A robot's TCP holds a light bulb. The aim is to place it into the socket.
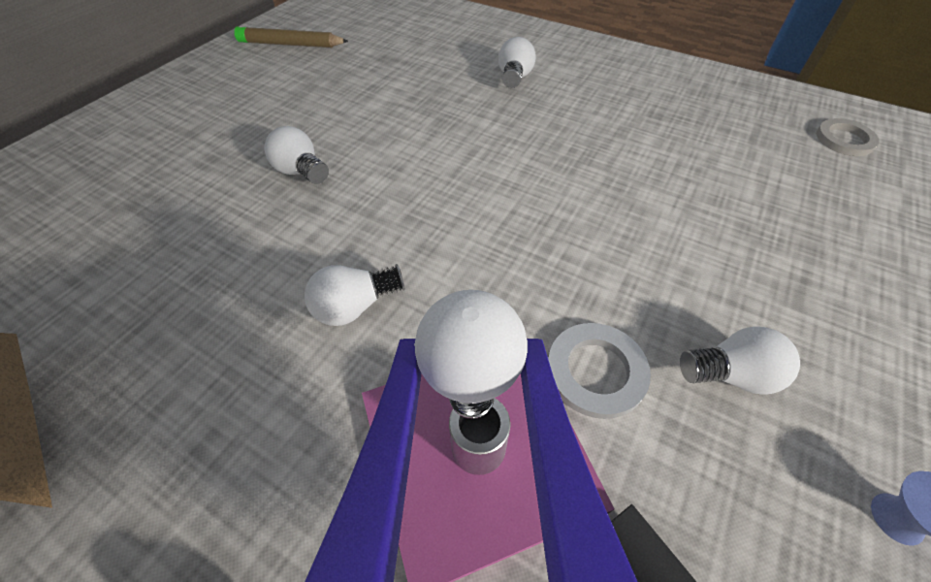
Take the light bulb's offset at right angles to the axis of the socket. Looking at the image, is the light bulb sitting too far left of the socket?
Yes
